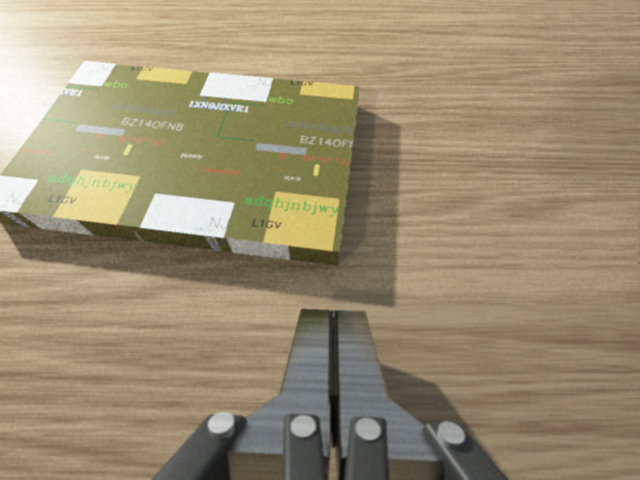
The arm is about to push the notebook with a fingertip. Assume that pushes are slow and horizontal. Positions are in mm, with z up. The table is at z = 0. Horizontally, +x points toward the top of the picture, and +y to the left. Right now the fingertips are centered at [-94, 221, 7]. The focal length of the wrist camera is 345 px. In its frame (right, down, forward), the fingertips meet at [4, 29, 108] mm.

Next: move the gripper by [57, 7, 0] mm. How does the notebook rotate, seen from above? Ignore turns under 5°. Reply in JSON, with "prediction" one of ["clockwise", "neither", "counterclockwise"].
{"prediction": "counterclockwise"}

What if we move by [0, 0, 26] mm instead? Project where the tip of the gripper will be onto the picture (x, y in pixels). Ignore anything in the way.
[335, 305]
